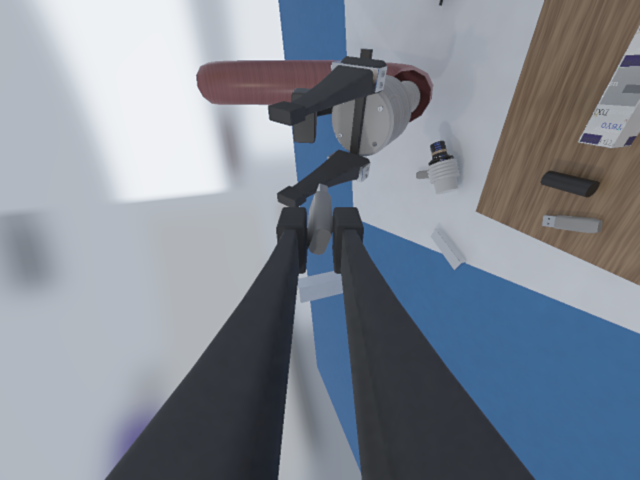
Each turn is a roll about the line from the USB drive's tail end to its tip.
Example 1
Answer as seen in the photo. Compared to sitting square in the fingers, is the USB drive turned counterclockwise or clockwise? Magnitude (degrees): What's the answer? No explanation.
Clockwise, 19°
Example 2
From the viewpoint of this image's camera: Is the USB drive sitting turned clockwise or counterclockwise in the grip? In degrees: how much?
Clockwise, 19°
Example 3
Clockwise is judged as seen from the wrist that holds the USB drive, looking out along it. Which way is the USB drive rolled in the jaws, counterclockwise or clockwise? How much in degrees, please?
Clockwise, 19°
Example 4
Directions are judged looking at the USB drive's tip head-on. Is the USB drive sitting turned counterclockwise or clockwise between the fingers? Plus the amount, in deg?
Counterclockwise, 19°
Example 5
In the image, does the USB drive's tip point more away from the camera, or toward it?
Away
